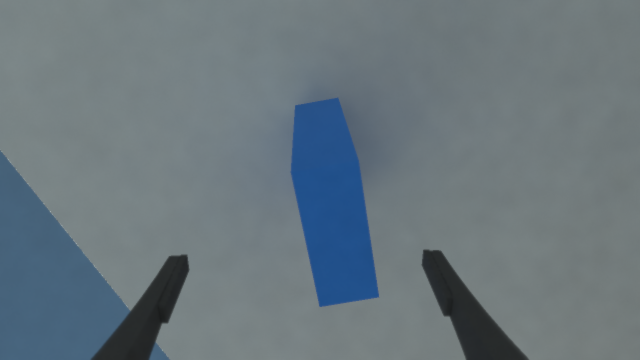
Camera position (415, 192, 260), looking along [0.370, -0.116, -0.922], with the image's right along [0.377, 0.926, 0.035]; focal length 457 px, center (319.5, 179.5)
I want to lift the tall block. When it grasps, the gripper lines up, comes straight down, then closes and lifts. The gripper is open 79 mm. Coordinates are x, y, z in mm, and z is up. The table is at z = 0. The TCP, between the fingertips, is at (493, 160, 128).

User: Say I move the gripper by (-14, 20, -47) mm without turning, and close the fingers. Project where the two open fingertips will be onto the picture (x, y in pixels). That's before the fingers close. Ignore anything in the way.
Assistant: (241, 154) and (430, 152)

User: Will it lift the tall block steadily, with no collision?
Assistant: Yes.
